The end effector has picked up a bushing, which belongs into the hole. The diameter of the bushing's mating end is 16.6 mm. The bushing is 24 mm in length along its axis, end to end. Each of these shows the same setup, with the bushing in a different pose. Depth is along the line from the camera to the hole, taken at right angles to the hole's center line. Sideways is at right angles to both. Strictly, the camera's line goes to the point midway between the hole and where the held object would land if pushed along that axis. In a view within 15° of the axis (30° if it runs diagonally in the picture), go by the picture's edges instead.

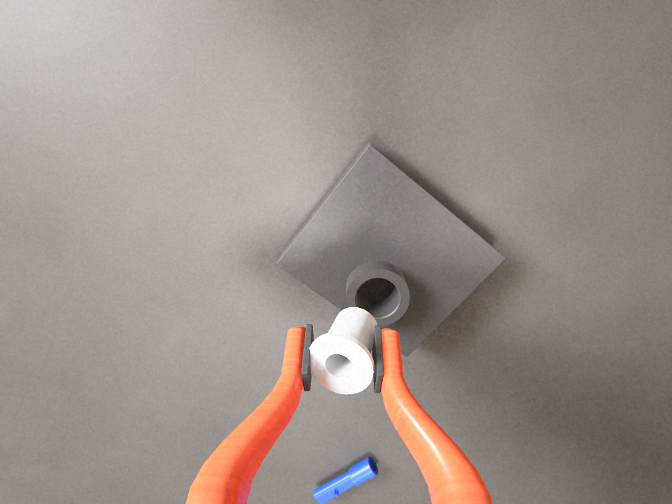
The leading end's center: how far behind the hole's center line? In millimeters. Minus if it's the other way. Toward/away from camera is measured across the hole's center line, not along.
-4
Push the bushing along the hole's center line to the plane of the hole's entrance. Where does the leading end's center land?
(355, 293)

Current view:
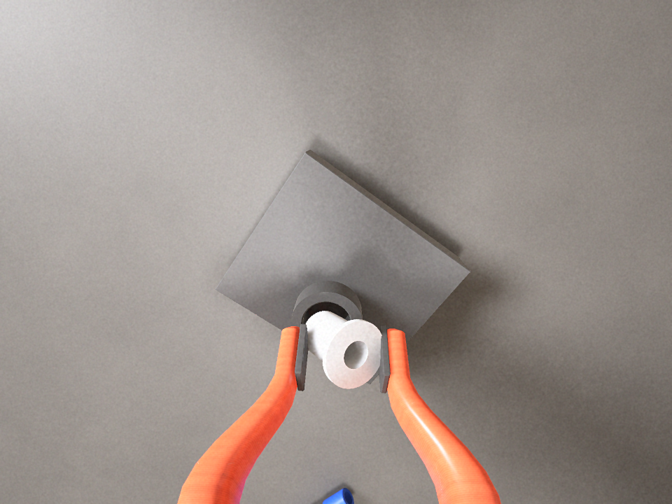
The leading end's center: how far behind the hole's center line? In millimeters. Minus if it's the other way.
-3
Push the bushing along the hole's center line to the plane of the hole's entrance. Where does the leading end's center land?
(324, 318)

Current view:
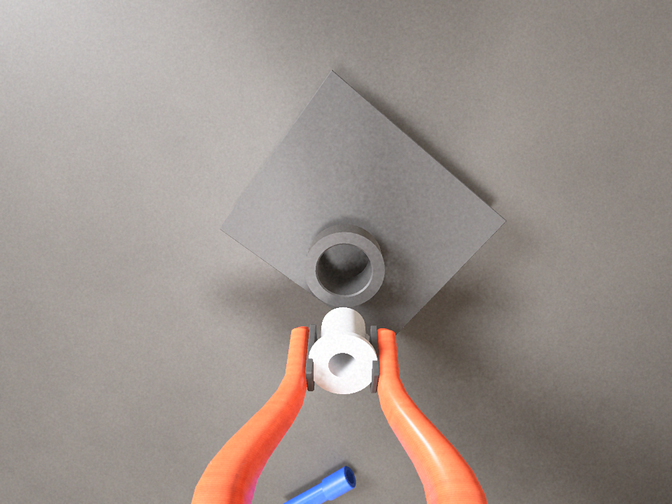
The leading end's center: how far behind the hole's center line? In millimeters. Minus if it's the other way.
23
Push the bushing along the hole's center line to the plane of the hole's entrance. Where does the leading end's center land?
(343, 326)

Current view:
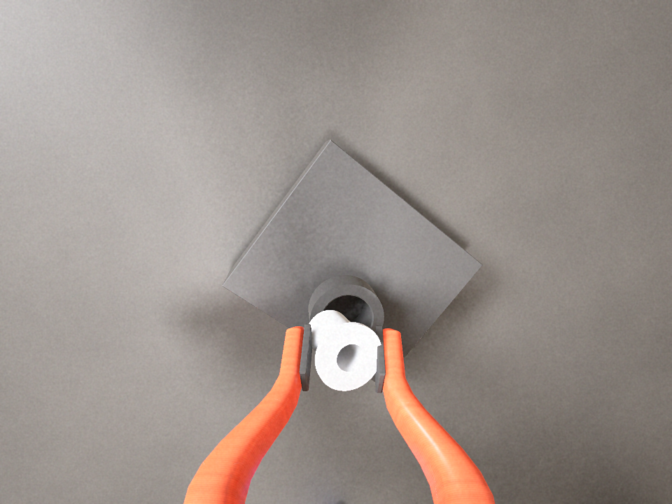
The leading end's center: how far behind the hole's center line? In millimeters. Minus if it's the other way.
0
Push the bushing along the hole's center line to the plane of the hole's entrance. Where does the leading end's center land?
(327, 327)

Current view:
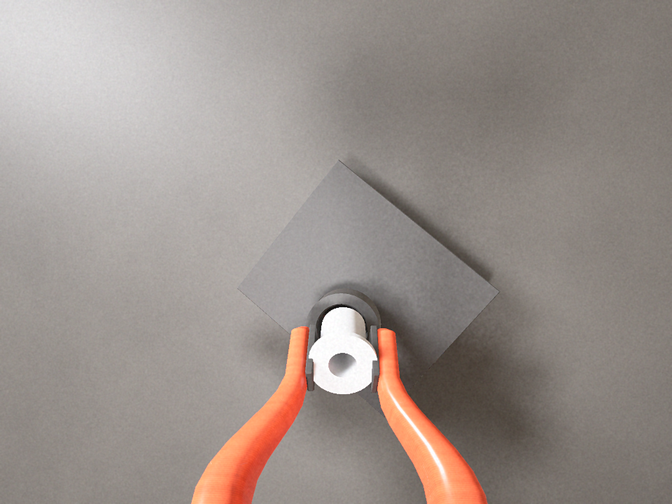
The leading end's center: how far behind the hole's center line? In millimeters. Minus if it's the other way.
-2
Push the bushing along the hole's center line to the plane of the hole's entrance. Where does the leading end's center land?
(344, 325)

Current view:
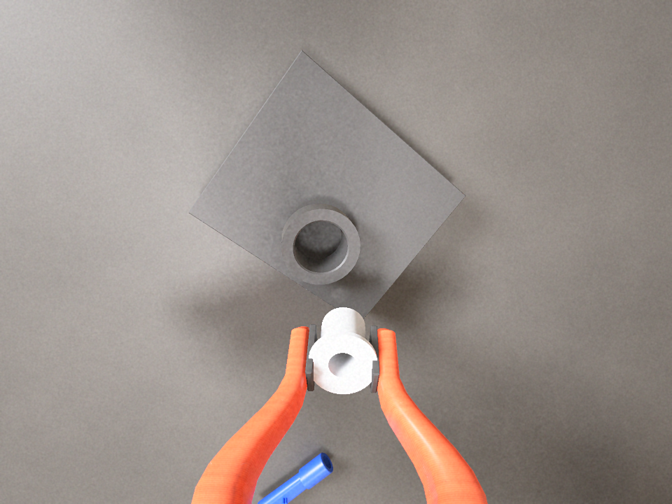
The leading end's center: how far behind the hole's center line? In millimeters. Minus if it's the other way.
31
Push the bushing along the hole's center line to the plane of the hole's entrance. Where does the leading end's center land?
(341, 319)

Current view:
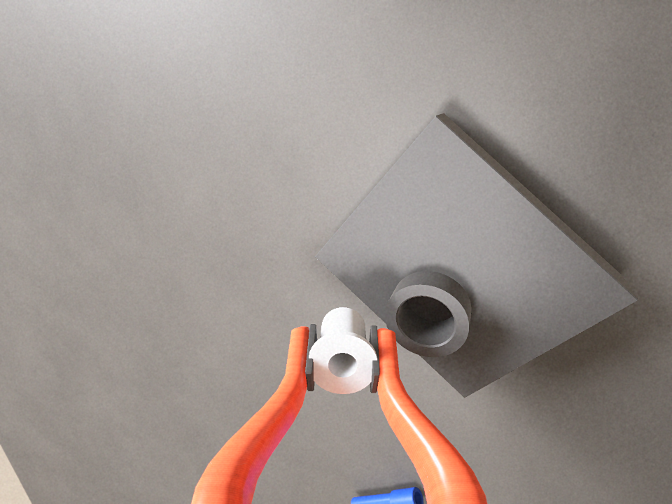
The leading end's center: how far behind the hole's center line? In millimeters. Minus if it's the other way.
17
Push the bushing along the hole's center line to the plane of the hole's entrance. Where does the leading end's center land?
(346, 322)

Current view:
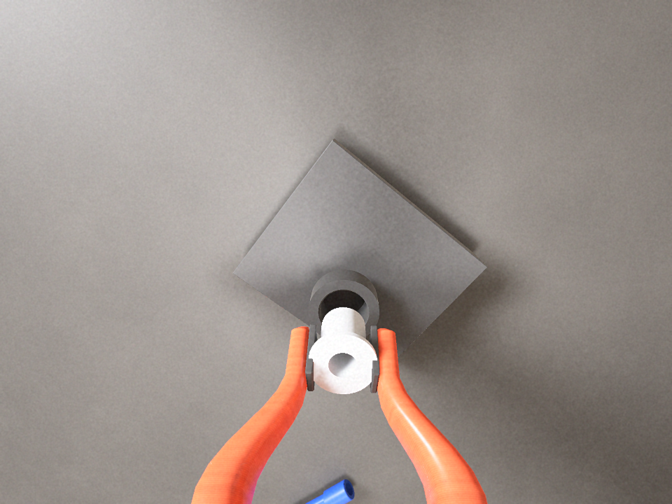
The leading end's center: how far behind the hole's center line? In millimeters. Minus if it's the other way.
0
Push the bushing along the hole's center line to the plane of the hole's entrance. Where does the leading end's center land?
(343, 312)
